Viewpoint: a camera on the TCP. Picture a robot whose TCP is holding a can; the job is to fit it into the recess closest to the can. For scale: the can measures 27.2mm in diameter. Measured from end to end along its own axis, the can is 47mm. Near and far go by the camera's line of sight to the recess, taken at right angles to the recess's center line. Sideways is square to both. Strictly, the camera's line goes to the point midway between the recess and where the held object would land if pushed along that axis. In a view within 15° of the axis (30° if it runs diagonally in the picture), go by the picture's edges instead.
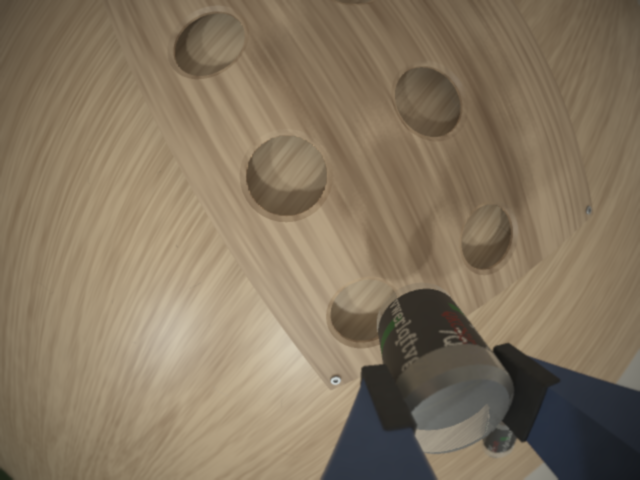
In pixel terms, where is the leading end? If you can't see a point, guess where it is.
[415, 317]
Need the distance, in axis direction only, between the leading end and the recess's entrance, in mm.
23.9 mm
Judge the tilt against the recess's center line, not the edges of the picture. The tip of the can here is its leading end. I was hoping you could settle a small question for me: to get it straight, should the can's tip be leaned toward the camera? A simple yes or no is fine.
Yes
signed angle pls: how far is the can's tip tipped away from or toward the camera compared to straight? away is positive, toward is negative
+5°
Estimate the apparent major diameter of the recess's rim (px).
72 px
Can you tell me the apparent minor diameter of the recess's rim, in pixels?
61 px
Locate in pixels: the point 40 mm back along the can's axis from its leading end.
[449, 399]
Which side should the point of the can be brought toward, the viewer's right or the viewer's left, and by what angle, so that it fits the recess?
The viewer's left, 7°
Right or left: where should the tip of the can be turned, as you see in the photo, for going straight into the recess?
left
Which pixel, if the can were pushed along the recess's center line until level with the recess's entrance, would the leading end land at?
[395, 290]
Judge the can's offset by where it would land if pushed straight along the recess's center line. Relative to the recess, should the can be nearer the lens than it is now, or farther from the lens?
Farther
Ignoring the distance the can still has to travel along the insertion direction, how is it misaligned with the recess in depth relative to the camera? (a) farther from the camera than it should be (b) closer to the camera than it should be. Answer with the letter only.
b
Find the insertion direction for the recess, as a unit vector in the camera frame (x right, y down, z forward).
[-0.06, -0.23, 0.97]
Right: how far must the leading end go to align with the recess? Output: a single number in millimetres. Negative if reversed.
-15.2
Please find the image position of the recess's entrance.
[366, 314]
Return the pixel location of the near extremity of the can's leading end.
[401, 290]
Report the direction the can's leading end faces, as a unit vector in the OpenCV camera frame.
[0.09, -0.23, 0.97]
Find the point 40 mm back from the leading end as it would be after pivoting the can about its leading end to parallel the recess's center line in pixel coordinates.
[473, 395]
